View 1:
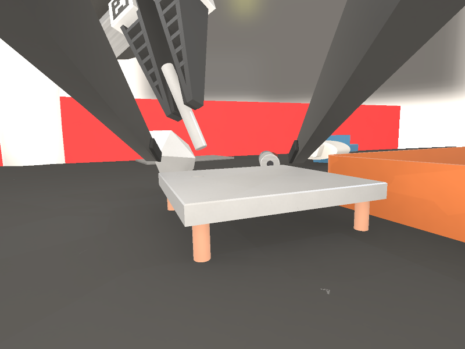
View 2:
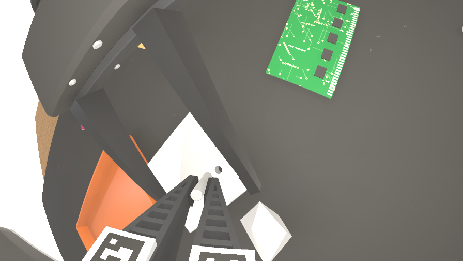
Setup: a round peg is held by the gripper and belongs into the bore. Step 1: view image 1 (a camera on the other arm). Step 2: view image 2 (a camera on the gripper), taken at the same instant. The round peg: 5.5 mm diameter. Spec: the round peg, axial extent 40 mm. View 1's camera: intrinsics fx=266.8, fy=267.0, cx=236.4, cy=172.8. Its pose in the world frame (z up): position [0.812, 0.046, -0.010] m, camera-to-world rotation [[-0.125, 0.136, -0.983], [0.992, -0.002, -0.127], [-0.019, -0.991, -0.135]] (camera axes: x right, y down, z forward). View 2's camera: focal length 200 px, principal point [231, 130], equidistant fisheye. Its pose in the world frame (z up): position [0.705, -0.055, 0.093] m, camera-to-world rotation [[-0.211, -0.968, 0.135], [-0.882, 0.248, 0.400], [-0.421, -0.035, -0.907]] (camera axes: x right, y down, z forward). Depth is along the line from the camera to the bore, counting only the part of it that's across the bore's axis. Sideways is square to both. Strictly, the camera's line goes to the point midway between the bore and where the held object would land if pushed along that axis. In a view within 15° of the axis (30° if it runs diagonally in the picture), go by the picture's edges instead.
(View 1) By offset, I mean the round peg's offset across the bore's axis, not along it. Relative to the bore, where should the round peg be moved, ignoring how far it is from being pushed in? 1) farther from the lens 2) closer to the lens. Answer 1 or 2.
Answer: 2

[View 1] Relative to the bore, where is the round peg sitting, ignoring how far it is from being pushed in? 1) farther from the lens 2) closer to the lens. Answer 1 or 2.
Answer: 1

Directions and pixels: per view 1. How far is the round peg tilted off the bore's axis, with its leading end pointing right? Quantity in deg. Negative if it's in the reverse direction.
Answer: 20

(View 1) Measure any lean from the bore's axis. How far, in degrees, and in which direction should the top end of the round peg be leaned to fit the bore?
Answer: 20° to the right

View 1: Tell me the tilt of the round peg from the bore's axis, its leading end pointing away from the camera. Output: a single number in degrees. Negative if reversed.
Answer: -14

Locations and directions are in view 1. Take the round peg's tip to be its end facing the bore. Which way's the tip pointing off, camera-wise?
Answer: Toward the camera.
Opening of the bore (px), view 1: [197, 176]
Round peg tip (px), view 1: [201, 148]
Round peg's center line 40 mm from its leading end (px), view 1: [167, 66]
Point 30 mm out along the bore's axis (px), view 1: [194, 106]
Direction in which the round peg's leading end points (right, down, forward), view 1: [0.39, 0.92, -0.05]
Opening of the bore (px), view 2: [218, 169]
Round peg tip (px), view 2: [207, 176]
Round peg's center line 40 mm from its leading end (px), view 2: [196, 195]
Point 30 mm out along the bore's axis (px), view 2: [192, 177]
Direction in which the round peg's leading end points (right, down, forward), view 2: [0.01, 0.01, 1.00]
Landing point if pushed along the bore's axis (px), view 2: [217, 173]
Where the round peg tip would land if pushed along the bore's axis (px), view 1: [202, 175]
